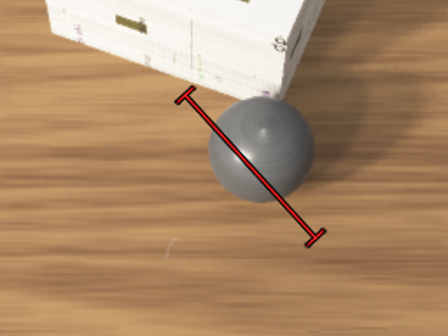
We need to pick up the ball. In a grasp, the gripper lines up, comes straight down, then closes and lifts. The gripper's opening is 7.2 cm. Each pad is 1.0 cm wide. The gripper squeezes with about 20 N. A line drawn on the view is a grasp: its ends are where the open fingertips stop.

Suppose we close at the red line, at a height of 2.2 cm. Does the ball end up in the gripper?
Yes
